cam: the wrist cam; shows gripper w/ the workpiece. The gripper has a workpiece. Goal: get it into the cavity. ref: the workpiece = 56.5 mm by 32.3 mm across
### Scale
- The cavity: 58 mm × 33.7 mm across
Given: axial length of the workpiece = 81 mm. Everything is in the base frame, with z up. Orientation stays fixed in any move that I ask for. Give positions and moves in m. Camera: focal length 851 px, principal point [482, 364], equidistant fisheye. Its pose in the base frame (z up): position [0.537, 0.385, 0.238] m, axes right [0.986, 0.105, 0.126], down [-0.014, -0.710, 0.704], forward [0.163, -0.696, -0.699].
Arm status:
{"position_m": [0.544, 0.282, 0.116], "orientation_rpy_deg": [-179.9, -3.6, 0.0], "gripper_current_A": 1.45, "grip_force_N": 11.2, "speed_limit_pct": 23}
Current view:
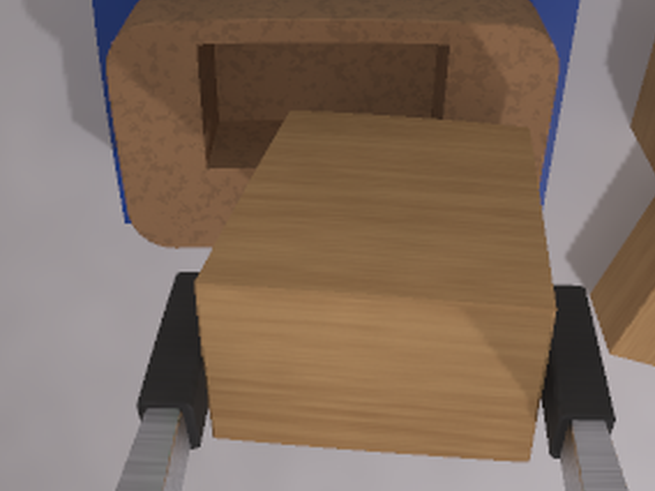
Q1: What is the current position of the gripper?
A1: [0.544, 0.282, 0.116]
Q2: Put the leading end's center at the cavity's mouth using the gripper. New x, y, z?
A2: [0.524, 0.298, 0.110]
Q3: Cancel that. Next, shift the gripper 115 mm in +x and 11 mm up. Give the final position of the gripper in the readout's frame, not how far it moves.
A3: [0.659, 0.282, 0.127]
